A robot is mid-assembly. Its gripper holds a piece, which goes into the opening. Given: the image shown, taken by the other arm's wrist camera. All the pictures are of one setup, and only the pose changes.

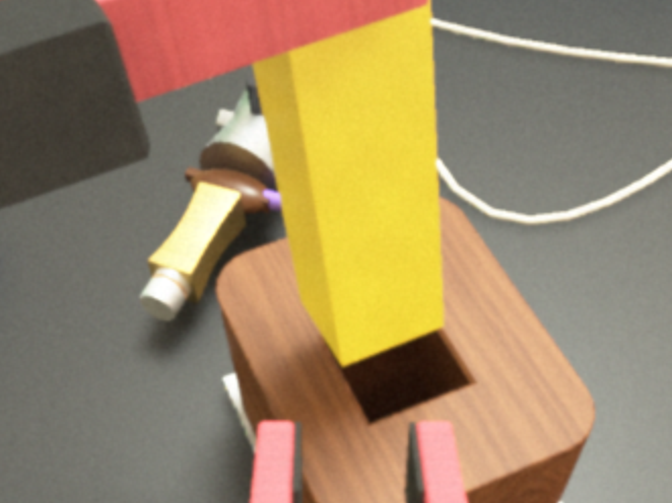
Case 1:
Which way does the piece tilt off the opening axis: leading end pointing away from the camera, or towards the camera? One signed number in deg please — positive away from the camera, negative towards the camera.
-10
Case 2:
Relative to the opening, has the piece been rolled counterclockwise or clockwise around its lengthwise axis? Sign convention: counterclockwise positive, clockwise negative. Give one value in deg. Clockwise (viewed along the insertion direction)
0
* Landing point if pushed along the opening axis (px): (370, 351)

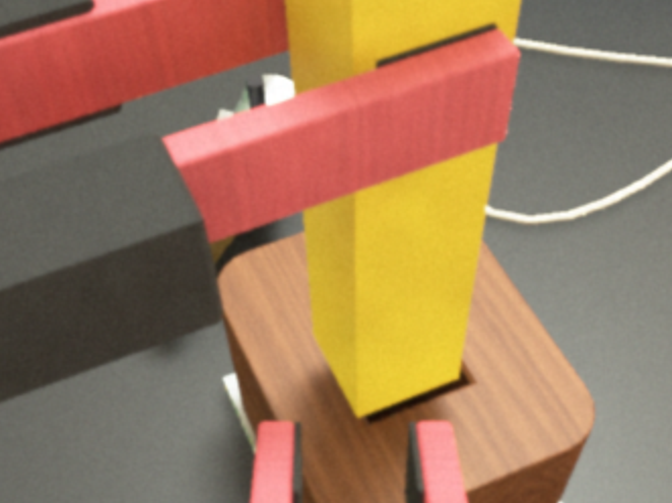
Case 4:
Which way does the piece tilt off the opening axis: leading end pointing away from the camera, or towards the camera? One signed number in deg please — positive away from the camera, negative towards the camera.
0
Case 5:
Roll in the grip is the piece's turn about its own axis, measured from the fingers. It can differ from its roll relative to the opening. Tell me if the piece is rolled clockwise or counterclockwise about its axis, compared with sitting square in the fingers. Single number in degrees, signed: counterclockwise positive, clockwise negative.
0
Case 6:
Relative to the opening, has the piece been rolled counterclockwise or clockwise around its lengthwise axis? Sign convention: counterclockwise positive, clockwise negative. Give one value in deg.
0
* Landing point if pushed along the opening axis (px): (383, 380)

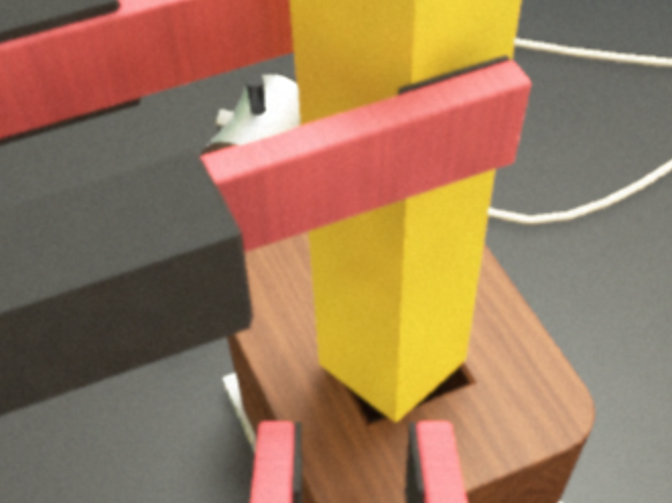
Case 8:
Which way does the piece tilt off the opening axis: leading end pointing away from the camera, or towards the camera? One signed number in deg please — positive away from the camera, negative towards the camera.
-2
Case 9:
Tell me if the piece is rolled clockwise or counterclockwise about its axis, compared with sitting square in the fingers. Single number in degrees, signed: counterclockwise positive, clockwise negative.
+22
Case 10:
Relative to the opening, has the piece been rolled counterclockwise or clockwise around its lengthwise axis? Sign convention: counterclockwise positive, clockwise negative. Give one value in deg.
+22
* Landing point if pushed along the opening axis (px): (392, 366)
